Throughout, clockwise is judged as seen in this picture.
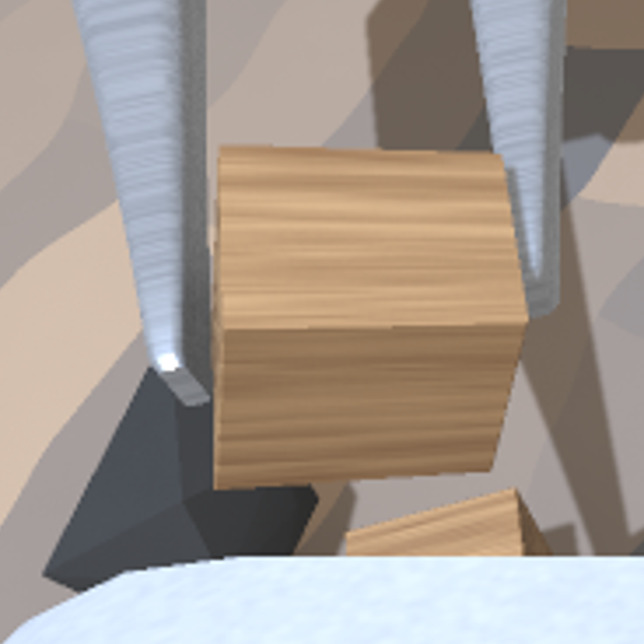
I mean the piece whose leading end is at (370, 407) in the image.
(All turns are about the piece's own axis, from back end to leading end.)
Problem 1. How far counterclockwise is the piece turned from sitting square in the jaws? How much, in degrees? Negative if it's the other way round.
-23
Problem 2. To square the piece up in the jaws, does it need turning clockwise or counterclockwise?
counterclockwise
